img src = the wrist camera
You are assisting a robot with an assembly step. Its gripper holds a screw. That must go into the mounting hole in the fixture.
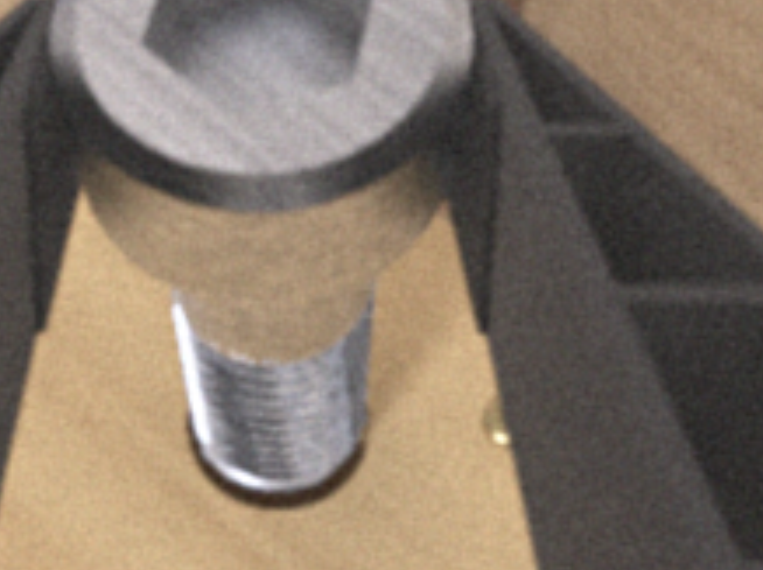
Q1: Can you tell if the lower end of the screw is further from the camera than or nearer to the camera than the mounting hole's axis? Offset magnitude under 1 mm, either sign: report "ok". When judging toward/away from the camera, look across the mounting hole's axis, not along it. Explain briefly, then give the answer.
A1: Tip at [278, 408], mounting hole at [278, 423]
Gap along the axis ≈ 1.0 mm
Pushed straight in, it lands at [278, 412]
Its miss has a component of 11.0 px further from the camera
Scale that way ≈ 8.09 px/mm
Offset = 11.0 / 8.09 = 1.4 mm
Final answer: Further

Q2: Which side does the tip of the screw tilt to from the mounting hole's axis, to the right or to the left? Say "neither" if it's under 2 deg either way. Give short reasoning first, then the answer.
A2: Tip at [278, 408]
50 mm back along its center line: [268, 190]
If it were straight, that would be at [284, 144]
The difference has a component of 14.9 px to the left
At about 11.45 px/mm, that's 14.9 / 11.45 = 1.3 mm
Its back end leans asin(1.3 / 50) = 1° that way, so its tip points to the right
Final answer: neither

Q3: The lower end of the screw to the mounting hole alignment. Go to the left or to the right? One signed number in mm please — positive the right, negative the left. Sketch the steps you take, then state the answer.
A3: Tip at [278, 408], mounting hole at [278, 423]
Gap along the axis ≈ 1.0 mm
Pushed straight in, it lands at [278, 412]
Its miss has a component of 0.5 px to the left
Scale that way ≈ 8.85 px/mm
Offset = 0.5 / 8.85 = 0.1 mm
Final answer: 0.1

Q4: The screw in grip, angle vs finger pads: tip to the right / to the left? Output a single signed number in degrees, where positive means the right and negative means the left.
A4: 2

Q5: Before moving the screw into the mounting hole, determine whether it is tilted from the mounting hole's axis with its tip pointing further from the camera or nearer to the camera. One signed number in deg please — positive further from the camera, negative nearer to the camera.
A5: 5

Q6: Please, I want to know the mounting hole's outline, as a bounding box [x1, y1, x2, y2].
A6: [186, 342, 370, 510]

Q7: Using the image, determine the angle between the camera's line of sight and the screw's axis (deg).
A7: 22 deg

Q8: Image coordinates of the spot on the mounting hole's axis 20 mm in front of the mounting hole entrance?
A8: [280, 334]

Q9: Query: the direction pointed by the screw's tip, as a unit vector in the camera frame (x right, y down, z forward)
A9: [0.02, 0.56, 0.83]

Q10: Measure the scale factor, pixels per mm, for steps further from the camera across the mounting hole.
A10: 8.1
